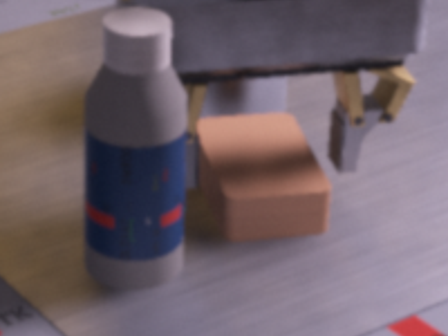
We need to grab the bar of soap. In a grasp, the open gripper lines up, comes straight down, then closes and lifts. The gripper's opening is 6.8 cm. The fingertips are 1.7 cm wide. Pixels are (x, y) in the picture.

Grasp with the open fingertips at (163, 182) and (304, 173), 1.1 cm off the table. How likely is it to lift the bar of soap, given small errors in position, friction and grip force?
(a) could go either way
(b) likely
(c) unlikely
c
